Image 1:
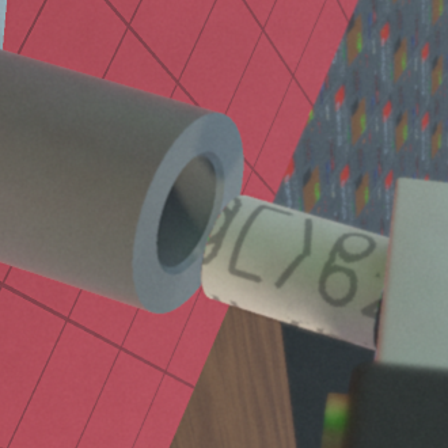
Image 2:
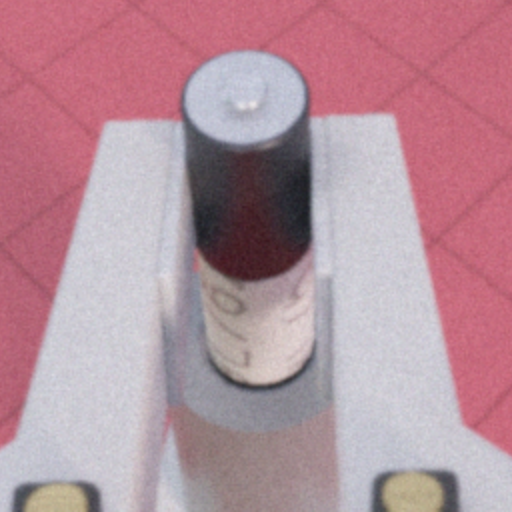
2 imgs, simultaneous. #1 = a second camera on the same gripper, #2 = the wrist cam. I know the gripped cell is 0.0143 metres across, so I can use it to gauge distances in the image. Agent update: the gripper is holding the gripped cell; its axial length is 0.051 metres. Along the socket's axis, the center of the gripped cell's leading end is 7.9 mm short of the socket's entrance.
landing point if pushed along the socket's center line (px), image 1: (174, 229)
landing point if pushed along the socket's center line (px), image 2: (262, 365)
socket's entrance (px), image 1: (191, 213)
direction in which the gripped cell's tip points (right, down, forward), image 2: [0.00, 0.70, 0.71]
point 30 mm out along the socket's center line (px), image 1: (392, 275)
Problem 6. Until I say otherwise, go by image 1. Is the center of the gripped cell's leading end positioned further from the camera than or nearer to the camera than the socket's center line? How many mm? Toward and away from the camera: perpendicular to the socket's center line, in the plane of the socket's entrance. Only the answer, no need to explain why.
nearer, 3.5 mm
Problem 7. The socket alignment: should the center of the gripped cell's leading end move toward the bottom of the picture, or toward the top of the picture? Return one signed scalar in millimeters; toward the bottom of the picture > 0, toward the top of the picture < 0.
-2.8
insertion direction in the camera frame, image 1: [-0.94, -0.26, 0.21]
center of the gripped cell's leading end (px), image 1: (226, 246)
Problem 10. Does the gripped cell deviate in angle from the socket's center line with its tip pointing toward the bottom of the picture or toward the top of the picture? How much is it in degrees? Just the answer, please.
0 degrees
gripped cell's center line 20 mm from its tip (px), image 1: (364, 288)
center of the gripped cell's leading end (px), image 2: (260, 336)
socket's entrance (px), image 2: (260, 336)
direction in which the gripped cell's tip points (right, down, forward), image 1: [-0.95, -0.25, 0.20]
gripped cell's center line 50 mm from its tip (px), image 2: (245, 96)
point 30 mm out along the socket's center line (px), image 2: (252, 213)
